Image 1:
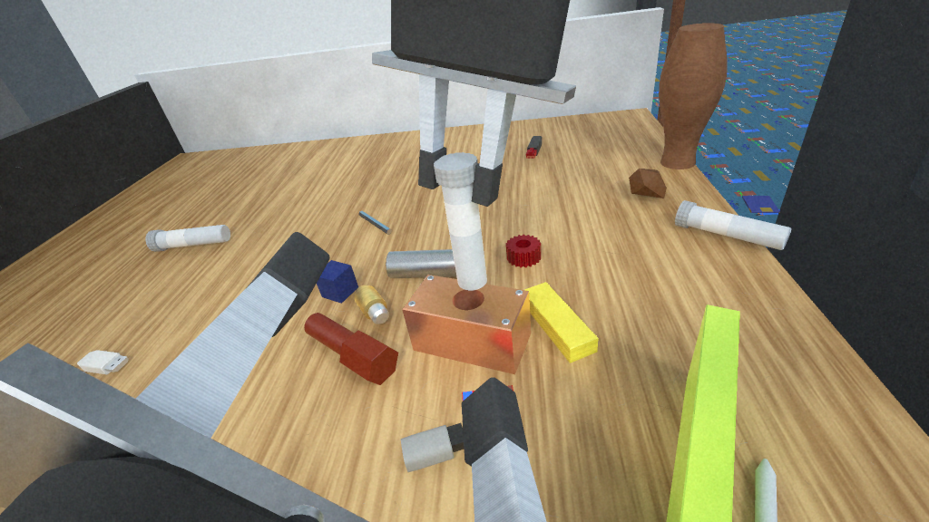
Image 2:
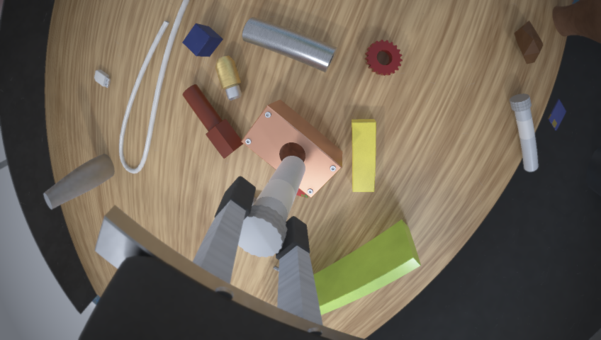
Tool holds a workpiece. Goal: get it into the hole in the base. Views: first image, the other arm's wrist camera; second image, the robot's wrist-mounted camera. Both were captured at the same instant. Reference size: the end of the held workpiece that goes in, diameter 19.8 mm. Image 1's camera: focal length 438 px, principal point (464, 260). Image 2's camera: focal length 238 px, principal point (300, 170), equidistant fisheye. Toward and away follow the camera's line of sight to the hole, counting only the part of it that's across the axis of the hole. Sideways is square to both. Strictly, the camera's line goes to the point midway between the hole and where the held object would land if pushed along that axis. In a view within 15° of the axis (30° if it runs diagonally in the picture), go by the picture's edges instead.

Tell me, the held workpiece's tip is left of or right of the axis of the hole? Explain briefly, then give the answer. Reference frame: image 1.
Tip at (472, 282), hole at (468, 299)
Gap along the axis ≈ 16.9 mm
Pushed straight in, it lands at (475, 300)
Its miss has a component of 6.8 px right
Scale that way ≈ 1.43 px/mm
Offset = 6.8 / 1.43 = 4.8 mm
=> right
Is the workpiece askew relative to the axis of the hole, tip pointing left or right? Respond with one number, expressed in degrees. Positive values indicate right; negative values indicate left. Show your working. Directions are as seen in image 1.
Tip at (472, 282)
50 mm back along its center line: (463, 218)
If it were straight, that would be at (463, 218)
The difference has a component of 0.0 px left
At about 1.64 px/mm, that's 0.0 / 1.64 = 0.0 mm
Its rear end leans asin(0.0 / 50) = 0° that way
=> 0
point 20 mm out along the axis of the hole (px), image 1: (464, 276)
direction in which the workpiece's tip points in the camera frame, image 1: [0.12, 0.81, 0.58]
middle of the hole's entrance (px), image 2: (292, 155)
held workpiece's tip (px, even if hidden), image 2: (293, 167)
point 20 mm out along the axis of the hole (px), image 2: (287, 163)
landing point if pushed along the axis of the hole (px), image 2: (297, 159)
